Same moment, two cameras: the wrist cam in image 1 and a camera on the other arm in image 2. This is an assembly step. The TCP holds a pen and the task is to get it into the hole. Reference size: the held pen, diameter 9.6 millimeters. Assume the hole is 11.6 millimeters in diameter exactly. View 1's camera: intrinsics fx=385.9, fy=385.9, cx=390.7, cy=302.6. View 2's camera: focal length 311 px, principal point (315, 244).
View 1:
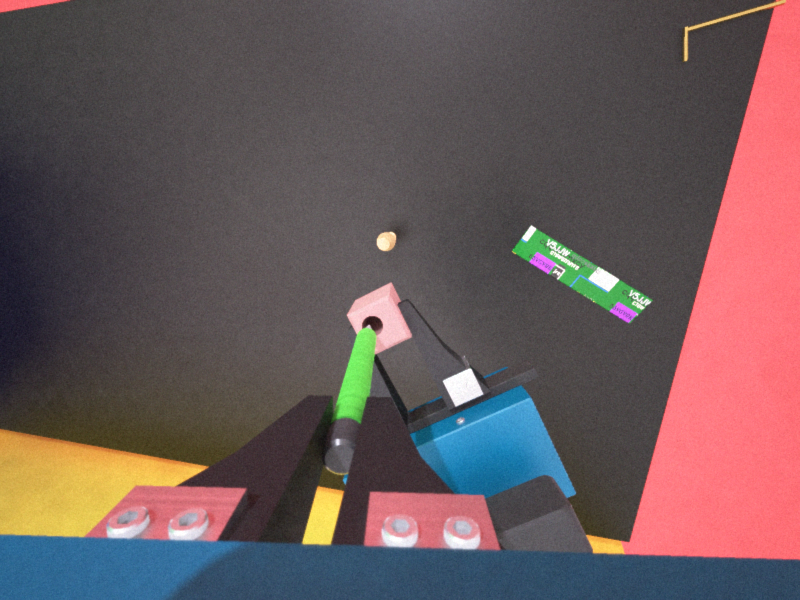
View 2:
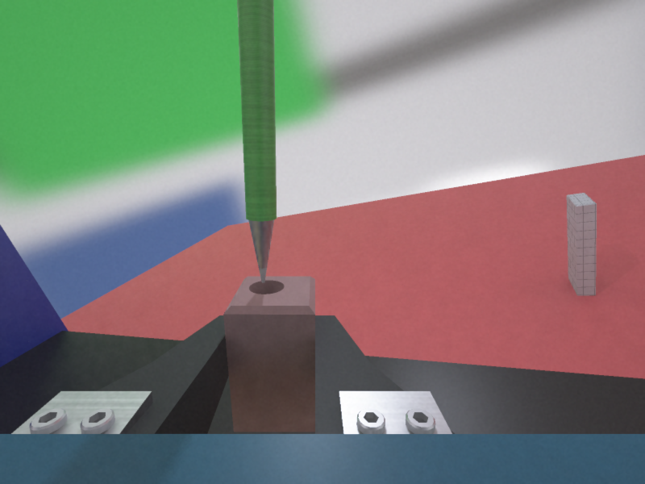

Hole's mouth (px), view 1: (372, 326)
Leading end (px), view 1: (369, 325)
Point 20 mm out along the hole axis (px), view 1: (369, 336)
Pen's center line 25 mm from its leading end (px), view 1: (366, 339)
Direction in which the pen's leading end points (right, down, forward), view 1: [0.00, -0.20, 0.98]
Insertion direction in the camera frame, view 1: [0.02, -0.20, 0.98]
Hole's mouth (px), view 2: (266, 286)
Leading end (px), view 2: (263, 282)
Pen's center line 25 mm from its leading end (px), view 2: (261, 207)
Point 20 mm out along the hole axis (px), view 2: (264, 227)
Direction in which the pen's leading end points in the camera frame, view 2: [-0.02, 0.96, 0.28]
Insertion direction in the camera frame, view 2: [0.00, 0.96, 0.27]
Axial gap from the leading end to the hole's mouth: 1.2 mm
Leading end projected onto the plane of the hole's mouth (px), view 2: (263, 285)
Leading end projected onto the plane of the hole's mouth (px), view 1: (369, 325)
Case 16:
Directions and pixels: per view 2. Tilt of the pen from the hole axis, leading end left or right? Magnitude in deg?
1.1° left
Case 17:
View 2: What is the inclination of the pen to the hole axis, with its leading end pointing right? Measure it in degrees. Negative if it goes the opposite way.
-1.1
